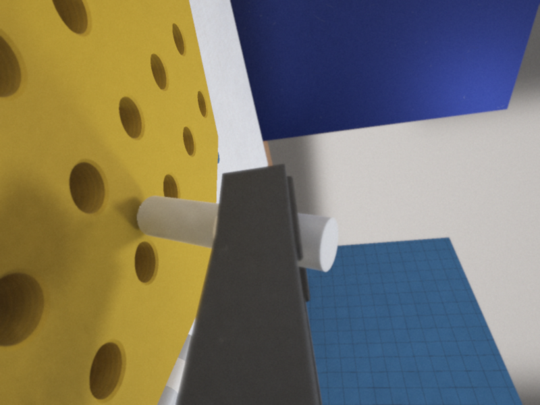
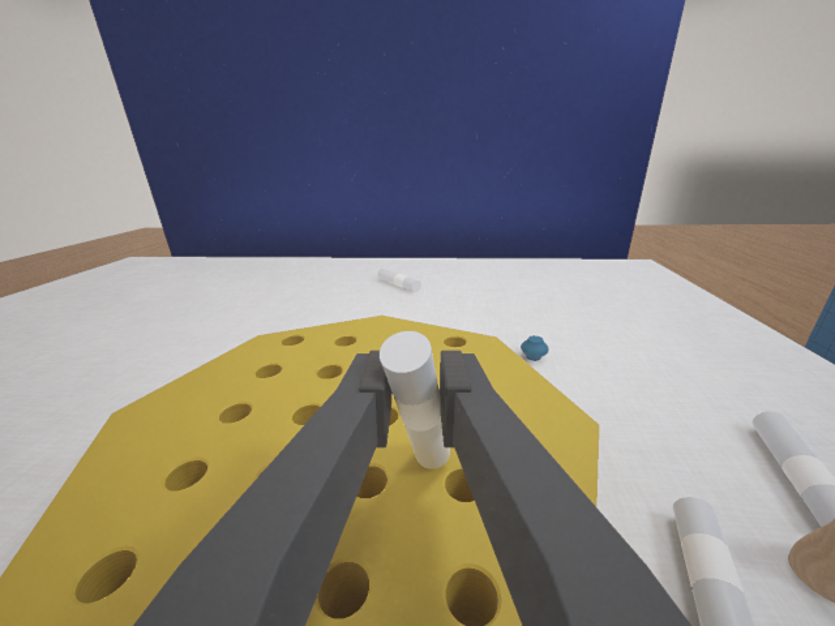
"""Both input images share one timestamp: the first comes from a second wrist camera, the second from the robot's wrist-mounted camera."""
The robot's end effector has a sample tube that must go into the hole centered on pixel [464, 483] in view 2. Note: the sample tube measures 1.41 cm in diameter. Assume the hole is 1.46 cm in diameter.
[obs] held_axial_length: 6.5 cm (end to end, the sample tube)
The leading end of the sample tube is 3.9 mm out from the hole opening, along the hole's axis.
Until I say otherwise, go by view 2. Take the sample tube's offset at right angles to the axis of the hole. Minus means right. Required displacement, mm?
-12.3 mm
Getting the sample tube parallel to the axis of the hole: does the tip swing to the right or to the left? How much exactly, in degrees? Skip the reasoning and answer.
Left, 5 degrees
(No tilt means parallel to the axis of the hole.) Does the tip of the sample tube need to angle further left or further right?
Further left
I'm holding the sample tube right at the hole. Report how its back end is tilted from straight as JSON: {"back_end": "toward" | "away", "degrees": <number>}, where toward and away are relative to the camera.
{"back_end": "toward", "degrees": 21}
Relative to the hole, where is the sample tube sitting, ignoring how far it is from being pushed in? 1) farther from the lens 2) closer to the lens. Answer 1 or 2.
1
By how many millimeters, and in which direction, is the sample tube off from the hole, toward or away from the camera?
10.6 mm away from the camera
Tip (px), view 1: (151, 215)
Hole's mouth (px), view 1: (147, 261)
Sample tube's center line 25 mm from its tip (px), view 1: (207, 224)
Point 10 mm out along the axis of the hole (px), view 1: (173, 259)
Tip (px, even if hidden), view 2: (432, 451)
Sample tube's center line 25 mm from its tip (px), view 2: (424, 422)
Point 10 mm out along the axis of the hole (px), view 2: (465, 463)
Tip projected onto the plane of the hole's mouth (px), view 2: (432, 459)
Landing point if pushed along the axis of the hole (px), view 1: (141, 216)
